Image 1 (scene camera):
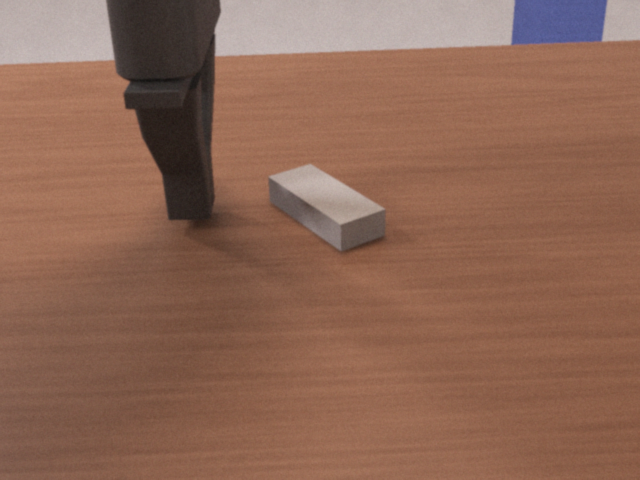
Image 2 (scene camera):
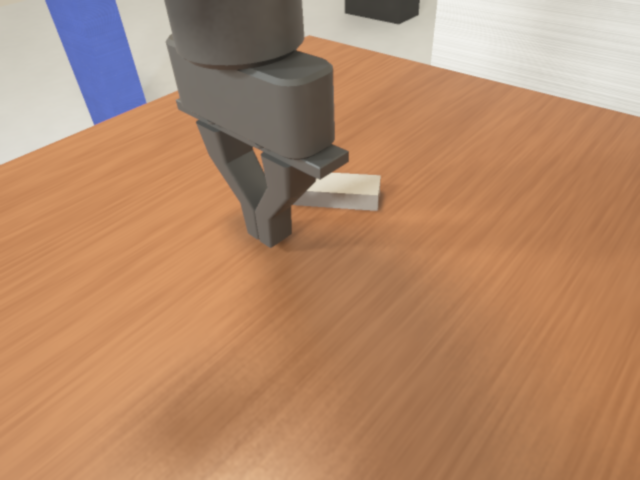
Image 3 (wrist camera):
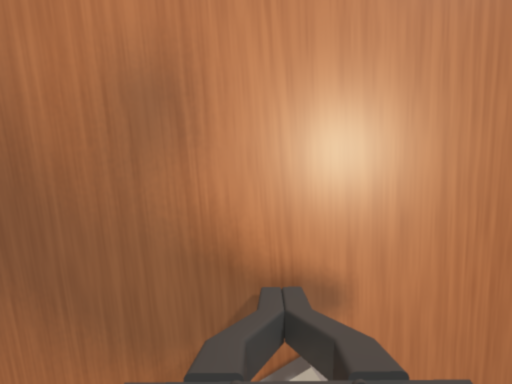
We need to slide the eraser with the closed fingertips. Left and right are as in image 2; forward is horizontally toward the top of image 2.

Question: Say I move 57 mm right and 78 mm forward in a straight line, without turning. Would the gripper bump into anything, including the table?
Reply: Yes.
